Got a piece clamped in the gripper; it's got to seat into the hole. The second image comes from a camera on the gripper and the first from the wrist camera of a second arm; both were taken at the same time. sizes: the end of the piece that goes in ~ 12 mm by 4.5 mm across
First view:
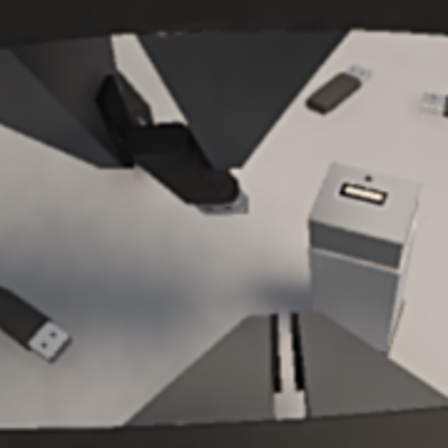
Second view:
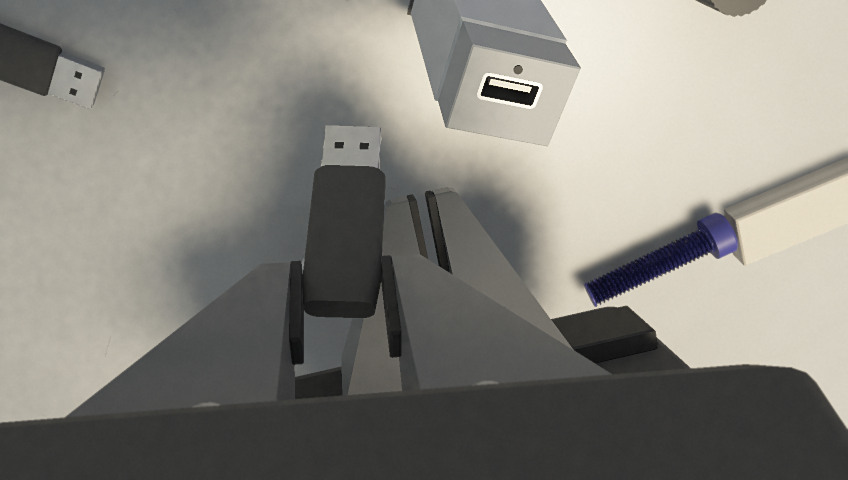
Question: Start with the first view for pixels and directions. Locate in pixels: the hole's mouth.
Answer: (363, 194)
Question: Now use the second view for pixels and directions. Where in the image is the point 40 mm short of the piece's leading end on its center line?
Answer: (340, 292)
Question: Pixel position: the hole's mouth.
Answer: (509, 91)
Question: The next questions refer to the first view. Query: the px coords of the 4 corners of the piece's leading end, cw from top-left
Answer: (205, 199), (249, 197), (248, 214), (204, 215)
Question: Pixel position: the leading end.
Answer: (226, 206)
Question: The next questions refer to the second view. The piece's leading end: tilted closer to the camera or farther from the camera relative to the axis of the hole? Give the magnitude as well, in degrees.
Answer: Closer, 17°
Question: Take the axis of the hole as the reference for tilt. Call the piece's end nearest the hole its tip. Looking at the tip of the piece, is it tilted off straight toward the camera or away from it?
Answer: Toward
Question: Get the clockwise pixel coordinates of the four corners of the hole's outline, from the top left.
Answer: (486, 75), (539, 86), (532, 106), (479, 95)
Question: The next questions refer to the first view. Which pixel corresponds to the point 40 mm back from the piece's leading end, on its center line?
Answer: (163, 145)
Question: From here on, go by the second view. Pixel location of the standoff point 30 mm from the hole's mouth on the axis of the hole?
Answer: (542, 164)
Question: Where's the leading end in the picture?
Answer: (353, 132)
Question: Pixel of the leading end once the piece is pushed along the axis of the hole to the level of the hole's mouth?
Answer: (353, 126)
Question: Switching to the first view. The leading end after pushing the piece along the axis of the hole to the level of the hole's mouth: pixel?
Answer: (228, 212)
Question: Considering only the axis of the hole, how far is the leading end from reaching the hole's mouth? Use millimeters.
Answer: 2.4 mm
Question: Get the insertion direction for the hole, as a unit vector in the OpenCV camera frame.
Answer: [-0.01, 0.47, 0.89]
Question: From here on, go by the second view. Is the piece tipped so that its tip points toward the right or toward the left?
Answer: Its tip points toward the right.
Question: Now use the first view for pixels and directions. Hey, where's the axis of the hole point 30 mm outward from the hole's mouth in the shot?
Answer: (366, 111)
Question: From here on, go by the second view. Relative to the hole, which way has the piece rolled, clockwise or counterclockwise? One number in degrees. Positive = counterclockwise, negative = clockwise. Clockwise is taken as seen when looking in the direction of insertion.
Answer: +14
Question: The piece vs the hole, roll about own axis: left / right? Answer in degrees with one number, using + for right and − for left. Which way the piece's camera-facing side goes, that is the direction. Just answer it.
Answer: -14
